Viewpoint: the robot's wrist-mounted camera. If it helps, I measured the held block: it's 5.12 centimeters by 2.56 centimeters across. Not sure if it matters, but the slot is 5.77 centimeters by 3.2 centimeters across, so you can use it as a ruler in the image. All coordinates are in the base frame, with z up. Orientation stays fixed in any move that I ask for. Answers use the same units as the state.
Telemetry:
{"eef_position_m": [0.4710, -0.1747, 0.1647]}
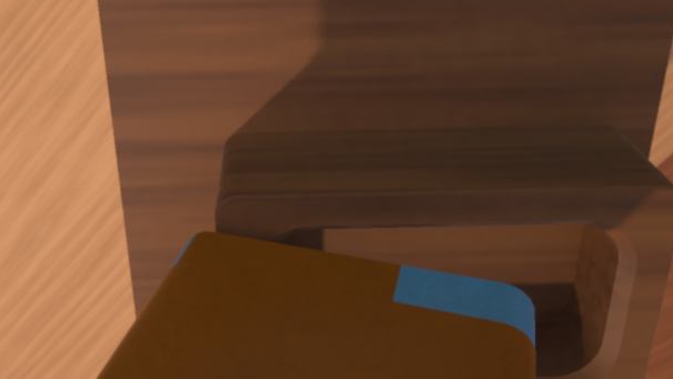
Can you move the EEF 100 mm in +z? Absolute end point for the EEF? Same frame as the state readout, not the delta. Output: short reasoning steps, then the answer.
Now at [0.4710, -0.1747, 0.1647]
Move by [0.0000, 0.0000, 0.1000]
x: 0.4710 + 0.0000 = 0.4710
y: -0.1747 + 0.0000 = -0.1747
z: 0.1647 + 0.1000 = 0.2647
Answer: [0.4710, -0.1747, 0.2647]
